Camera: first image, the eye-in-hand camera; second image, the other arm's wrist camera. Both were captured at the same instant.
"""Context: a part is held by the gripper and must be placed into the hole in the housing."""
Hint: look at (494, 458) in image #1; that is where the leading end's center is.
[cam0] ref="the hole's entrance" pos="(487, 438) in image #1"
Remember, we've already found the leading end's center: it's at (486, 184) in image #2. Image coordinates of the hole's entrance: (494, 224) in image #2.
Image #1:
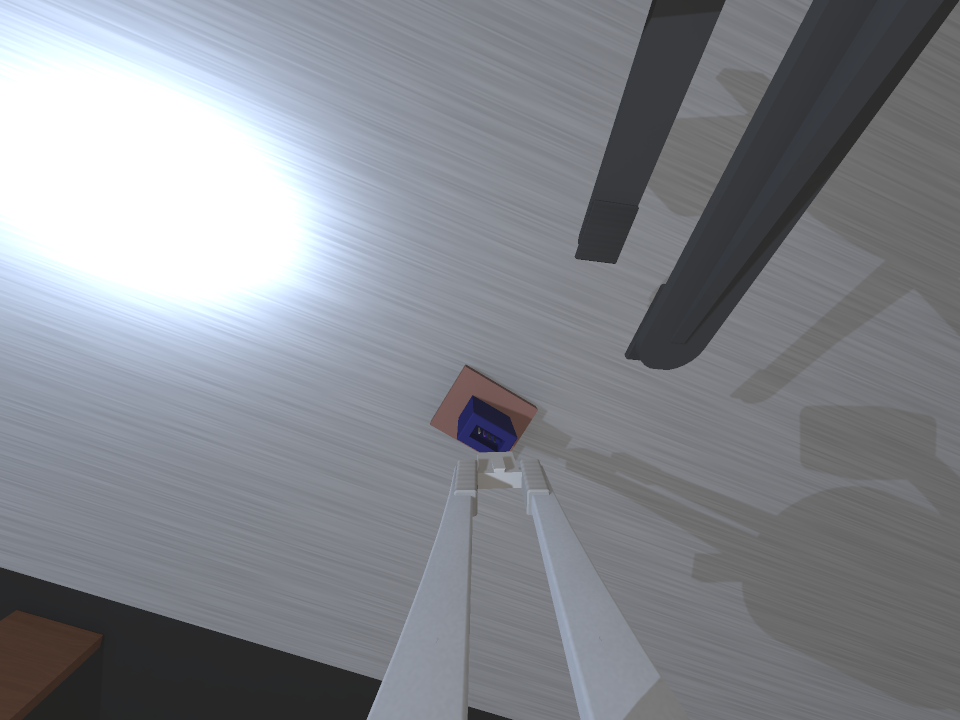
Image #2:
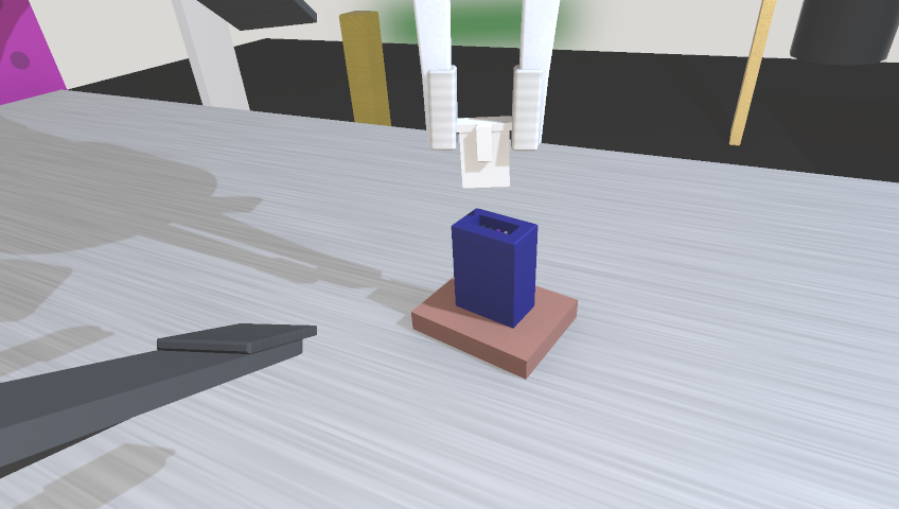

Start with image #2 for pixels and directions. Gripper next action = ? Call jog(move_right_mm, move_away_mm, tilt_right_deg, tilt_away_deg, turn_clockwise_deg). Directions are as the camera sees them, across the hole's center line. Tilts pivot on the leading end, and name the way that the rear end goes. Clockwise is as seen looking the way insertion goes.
jog(2.1, -3.6, 1, 1, 32)
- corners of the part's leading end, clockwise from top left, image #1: (477, 452), (511, 451), (511, 463), (477, 464)
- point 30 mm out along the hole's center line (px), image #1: (492, 472)
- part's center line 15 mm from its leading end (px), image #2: (484, 132)
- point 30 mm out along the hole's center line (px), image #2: (493, 120)
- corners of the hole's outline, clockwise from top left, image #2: (468, 222), (479, 214), (520, 226), (510, 234)
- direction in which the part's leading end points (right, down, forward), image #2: [0.07, 0.84, 0.54]
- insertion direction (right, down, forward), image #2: [0.05, 0.84, 0.54]
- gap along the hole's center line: 11 mm
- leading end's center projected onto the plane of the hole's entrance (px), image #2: (486, 218)
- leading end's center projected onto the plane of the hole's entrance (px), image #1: (492, 447)
